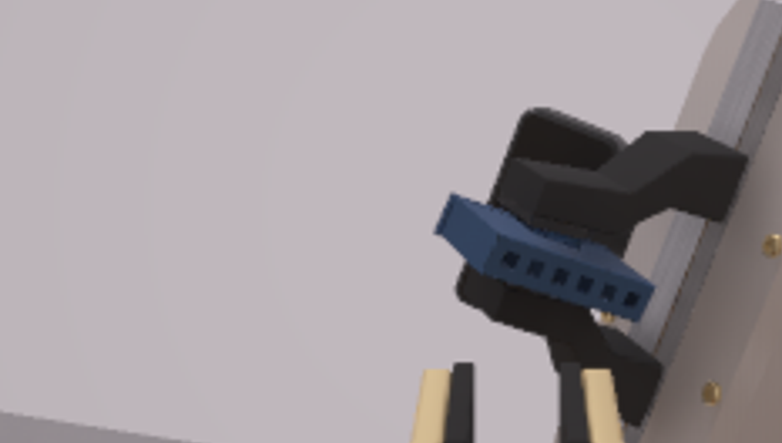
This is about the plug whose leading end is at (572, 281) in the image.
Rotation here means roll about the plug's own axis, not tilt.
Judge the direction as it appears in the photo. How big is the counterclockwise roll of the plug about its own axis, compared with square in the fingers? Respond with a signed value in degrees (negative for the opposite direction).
-4
